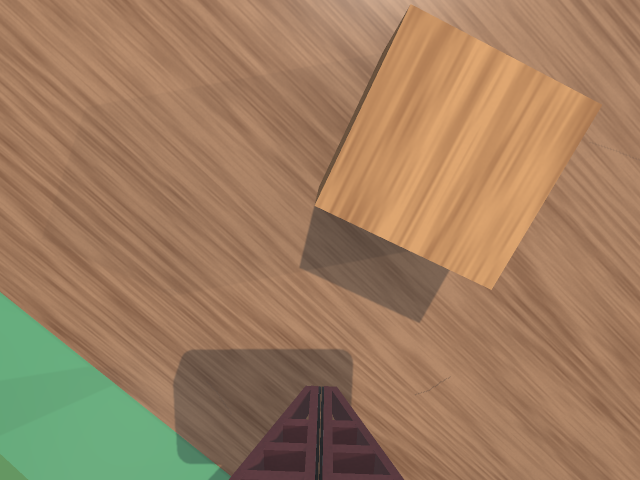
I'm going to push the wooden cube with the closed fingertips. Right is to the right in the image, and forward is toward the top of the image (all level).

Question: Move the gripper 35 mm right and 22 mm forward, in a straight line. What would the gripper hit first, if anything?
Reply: Nothing

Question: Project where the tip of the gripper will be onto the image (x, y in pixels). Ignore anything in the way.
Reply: [449, 324]

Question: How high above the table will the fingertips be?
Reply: 41 mm

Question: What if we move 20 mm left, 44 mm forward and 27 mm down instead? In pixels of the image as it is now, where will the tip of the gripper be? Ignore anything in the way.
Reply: [260, 227]

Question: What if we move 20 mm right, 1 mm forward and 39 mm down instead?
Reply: [377, 334]
